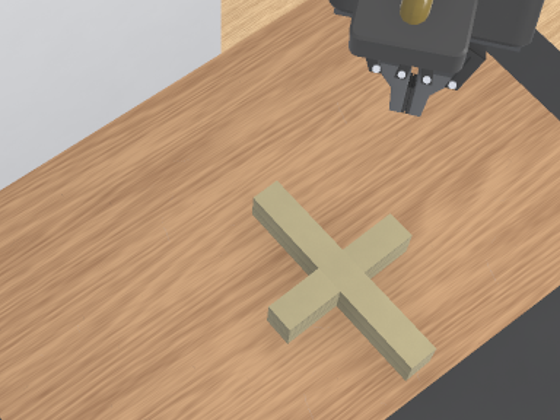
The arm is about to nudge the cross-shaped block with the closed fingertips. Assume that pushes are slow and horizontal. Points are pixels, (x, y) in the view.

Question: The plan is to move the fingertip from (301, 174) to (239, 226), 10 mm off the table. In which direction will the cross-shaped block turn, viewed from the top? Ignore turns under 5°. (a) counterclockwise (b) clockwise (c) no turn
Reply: a
